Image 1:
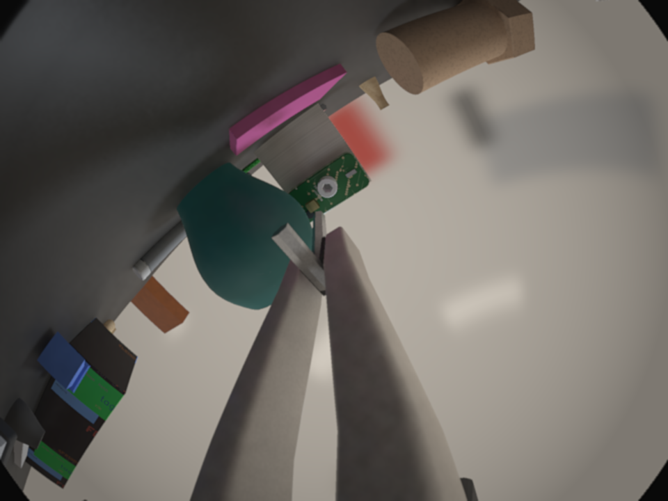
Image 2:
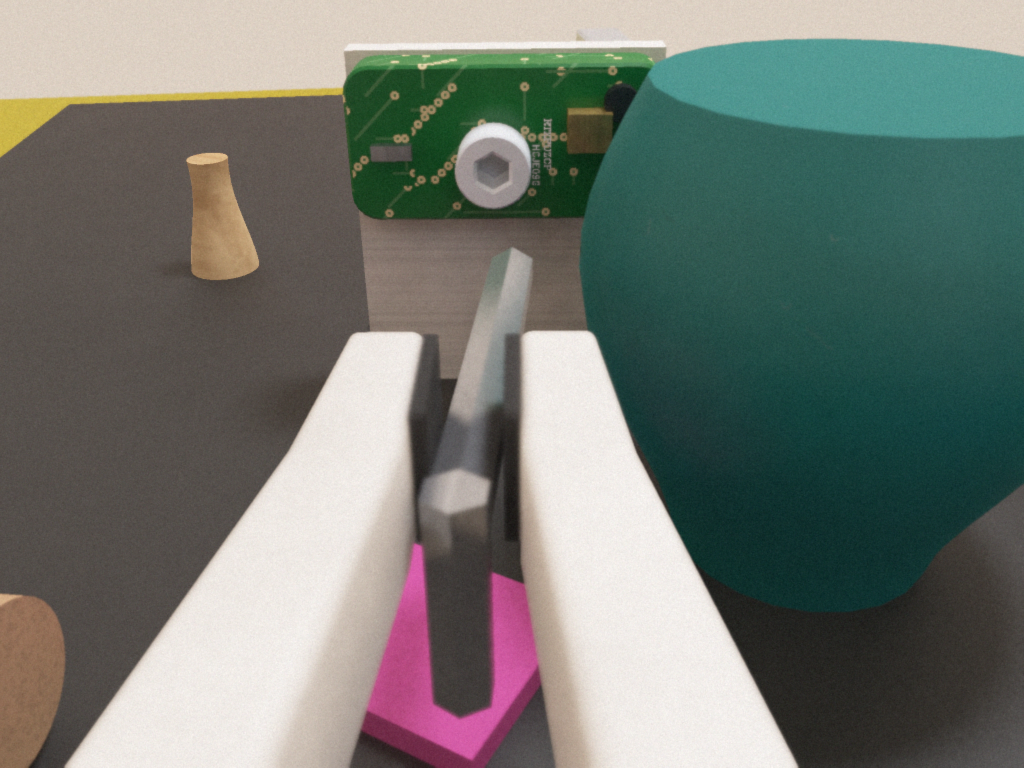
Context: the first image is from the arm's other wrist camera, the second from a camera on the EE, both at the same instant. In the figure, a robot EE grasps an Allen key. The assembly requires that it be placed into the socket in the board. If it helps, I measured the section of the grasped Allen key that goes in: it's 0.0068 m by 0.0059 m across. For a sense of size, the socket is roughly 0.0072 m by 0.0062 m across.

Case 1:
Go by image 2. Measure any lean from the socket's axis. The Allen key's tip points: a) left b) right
b
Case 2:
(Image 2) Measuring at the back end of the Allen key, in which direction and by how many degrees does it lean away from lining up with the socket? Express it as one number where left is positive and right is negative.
+4°
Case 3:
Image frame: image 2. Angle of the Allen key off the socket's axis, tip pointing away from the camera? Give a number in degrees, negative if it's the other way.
+1
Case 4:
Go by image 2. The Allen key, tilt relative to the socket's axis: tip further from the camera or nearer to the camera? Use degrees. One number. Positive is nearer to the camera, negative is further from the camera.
-1
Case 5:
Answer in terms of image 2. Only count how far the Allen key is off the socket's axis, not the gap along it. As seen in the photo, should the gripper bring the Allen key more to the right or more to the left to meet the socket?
It should bring it more to the left.
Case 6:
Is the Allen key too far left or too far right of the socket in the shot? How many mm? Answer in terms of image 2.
Right, 4 mm
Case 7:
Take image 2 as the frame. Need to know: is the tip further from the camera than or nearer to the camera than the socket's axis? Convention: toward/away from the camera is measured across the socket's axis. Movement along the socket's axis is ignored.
nearer
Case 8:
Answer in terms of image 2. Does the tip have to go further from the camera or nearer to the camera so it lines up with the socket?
further
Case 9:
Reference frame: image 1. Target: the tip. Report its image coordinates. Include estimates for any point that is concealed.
[319, 216]
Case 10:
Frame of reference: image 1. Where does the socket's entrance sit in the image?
[327, 188]
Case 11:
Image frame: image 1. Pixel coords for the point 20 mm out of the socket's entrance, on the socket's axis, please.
[326, 195]
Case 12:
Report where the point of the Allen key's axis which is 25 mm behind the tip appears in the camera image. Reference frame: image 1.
[319, 233]
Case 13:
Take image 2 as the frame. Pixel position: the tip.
[512, 267]
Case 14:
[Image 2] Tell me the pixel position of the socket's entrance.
[493, 173]
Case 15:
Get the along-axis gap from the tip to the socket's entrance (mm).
50 mm
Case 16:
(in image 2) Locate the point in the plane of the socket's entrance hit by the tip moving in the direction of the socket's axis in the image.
[514, 167]
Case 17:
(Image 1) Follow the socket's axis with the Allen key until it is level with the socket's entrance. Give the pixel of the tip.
[323, 192]
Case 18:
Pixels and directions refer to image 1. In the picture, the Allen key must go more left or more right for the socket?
More right
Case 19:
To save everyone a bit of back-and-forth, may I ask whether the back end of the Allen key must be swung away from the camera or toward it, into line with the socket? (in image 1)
Away
